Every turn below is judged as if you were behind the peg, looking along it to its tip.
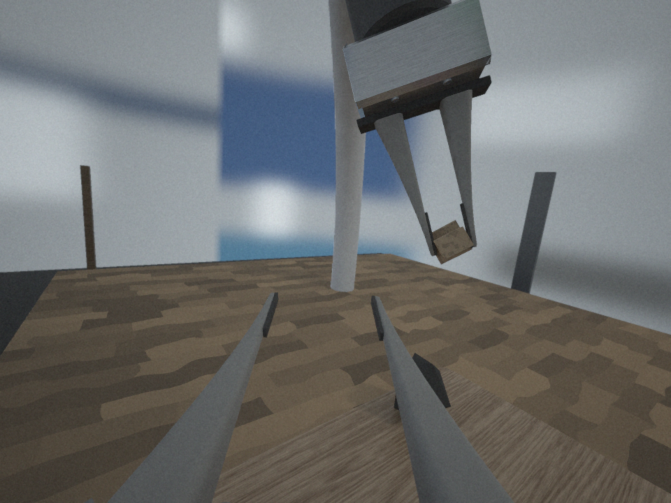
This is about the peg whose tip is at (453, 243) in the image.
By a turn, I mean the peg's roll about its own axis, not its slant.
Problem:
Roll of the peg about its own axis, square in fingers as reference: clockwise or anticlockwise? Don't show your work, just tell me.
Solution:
Clockwise

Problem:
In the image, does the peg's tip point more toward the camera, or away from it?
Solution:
Toward

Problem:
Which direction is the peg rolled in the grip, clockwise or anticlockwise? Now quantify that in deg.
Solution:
Clockwise, 16°
